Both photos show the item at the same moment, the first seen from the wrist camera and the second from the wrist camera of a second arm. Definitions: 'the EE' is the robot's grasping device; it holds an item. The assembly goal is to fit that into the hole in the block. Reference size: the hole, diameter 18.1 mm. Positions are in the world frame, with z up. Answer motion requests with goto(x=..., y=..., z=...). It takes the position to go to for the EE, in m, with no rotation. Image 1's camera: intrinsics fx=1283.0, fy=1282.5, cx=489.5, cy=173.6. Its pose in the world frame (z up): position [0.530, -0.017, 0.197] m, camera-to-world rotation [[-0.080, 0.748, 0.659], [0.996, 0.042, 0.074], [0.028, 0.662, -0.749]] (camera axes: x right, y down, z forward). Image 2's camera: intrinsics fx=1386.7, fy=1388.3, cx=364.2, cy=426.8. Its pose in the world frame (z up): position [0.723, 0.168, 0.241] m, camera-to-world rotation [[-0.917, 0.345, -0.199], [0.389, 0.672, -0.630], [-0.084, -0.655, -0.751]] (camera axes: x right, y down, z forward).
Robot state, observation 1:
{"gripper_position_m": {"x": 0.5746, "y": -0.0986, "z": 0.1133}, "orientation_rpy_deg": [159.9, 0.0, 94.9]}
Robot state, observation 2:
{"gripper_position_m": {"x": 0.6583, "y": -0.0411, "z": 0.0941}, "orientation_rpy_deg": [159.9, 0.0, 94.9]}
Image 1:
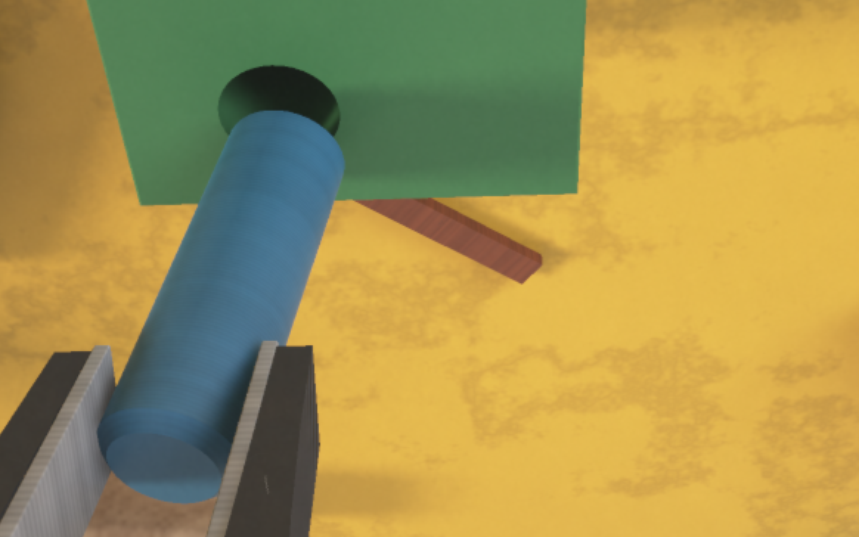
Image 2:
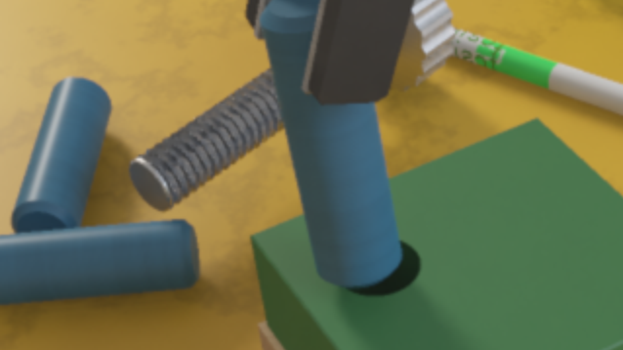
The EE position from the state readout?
{"x": 0.6583, "y": -0.0411, "z": 0.0941}
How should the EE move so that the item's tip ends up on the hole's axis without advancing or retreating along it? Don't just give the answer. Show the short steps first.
Now at {"x": 0.6583, "y": -0.0411, "z": 0.0941}
Move by {"x": -0.0044, "y": -0.0017, "z": 0.0000}
x: 0.6583 - 0.0044 = 0.6539
y: -0.0411 - 0.0017 = -0.0428
z: 0.0941 + 0.0000 = 0.0941
Answer: goto(x=0.6539, y=-0.0428, z=0.0941)
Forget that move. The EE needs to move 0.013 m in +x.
goto(x=0.6713, y=-0.0411, z=0.0941)
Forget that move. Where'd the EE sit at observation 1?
{"x": 0.5746, "y": -0.0986, "z": 0.1133}
